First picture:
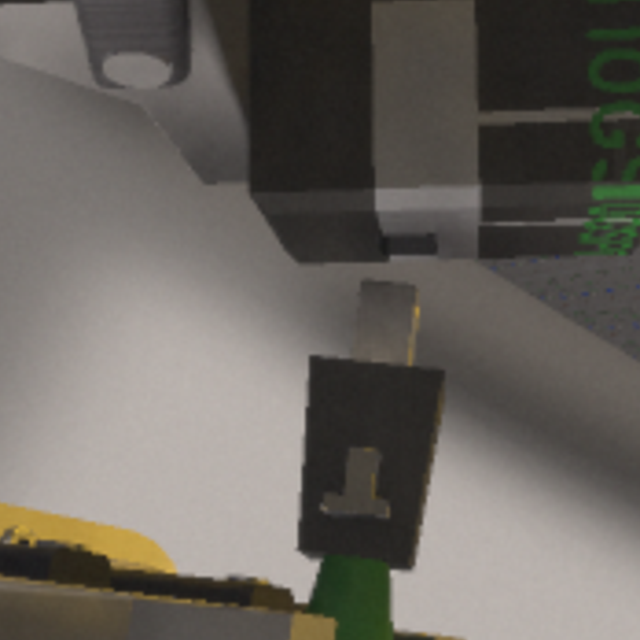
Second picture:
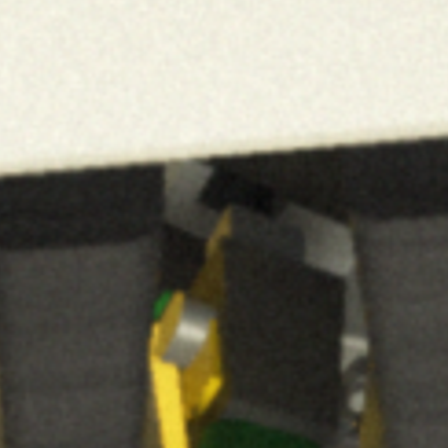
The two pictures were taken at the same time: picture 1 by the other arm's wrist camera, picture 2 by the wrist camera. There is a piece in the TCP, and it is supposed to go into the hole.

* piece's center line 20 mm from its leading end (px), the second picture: (261, 418)
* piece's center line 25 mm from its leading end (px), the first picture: (354, 585)
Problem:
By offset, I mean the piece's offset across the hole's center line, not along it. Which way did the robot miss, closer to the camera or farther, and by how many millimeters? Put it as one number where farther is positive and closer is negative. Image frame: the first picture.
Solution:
-1.0 mm
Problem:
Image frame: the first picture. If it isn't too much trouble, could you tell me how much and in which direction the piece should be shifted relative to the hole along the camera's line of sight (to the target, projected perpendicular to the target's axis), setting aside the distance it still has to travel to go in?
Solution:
1.0 mm away from the camera
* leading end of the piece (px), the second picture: (255, 235)
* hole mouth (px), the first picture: (408, 245)
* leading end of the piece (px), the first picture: (391, 293)
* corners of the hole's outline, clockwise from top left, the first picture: (375, 235), (435, 233), (438, 254), (382, 255)
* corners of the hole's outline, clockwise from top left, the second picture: (215, 164), (293, 198), (269, 234), (194, 202)
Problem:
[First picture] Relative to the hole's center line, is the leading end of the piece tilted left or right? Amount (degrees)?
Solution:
right, 8°
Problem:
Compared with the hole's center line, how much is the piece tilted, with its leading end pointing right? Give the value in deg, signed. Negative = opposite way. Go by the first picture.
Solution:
8
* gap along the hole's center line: 4.4 mm
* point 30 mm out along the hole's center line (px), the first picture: (414, 594)
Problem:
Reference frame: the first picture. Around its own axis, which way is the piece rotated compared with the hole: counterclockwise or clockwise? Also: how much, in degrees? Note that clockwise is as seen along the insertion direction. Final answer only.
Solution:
clockwise, 1°
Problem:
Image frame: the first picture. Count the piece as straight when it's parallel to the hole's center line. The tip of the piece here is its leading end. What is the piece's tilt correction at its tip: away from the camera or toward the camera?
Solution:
The tip needs 5° toward the camera.
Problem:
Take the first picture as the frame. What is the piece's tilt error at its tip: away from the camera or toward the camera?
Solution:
The tip is off by 5° away from the camera.
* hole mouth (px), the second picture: (243, 200)
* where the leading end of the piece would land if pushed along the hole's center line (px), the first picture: (390, 242)
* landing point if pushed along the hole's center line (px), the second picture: (260, 193)
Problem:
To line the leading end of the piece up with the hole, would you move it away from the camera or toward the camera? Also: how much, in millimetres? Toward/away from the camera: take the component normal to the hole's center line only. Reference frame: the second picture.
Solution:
away, 1.0 mm
